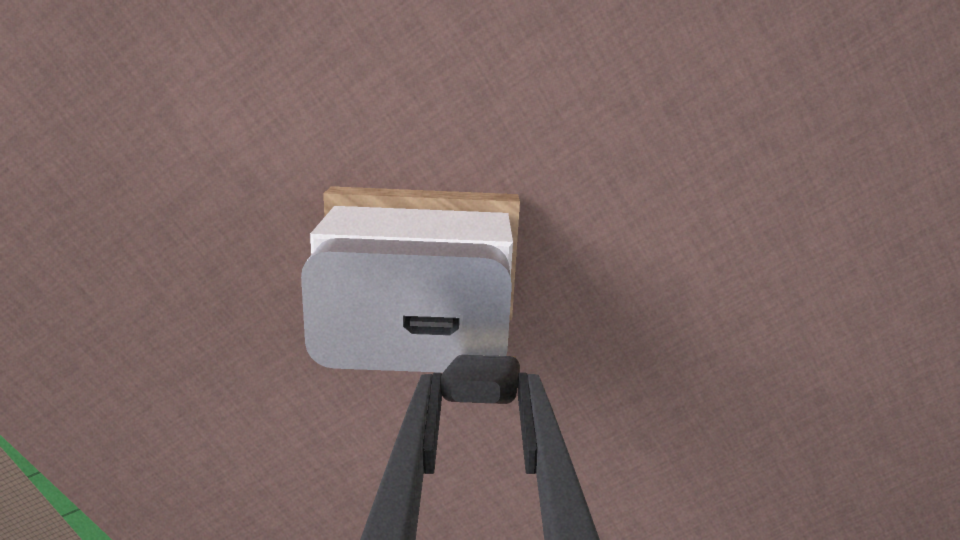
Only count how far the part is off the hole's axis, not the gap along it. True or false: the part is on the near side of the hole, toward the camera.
False
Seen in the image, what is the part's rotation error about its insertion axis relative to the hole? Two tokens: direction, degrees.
anticlockwise 2
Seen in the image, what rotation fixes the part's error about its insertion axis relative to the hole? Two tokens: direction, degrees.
clockwise 2
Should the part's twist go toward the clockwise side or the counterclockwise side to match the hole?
clockwise
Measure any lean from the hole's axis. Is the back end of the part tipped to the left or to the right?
left
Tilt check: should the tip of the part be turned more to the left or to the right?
left
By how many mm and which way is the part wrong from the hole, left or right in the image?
15.9 mm right
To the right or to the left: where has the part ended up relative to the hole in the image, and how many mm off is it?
To the right, 15.9 mm
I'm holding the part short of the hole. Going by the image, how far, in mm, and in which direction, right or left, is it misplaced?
15.9 mm, right
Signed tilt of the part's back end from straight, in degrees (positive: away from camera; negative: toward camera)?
-18°
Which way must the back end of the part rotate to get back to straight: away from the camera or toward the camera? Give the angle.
Away from the camera, 18°
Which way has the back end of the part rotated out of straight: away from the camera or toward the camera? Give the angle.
Toward the camera, 18°
